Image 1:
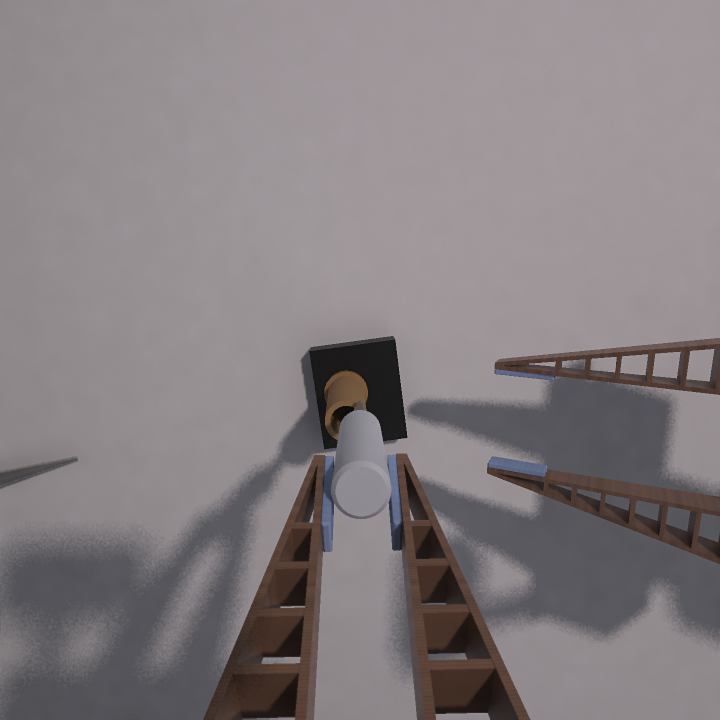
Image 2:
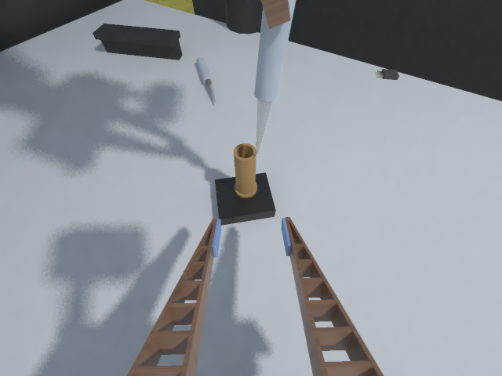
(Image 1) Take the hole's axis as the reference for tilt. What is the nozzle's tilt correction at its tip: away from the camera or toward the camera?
The tip needs 4° toward the camera.
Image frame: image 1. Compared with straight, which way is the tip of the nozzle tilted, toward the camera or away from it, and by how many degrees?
Away from the camera, 4°
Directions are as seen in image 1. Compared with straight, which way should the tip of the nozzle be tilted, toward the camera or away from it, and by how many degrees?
Toward the camera, 4°
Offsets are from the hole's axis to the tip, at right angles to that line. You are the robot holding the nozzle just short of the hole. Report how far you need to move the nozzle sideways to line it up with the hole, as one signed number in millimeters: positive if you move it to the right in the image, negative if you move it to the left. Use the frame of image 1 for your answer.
-5.6 mm
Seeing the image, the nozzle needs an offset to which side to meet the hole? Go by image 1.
The left
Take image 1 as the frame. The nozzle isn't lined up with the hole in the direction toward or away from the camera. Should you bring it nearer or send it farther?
Farther
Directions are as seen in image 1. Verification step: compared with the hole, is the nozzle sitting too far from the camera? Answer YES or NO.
NO
